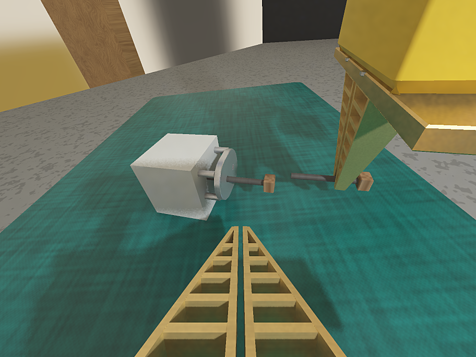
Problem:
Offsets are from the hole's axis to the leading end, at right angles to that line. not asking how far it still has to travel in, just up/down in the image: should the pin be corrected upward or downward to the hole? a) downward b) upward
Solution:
b

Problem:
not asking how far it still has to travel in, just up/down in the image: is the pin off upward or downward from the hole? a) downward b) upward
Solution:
a
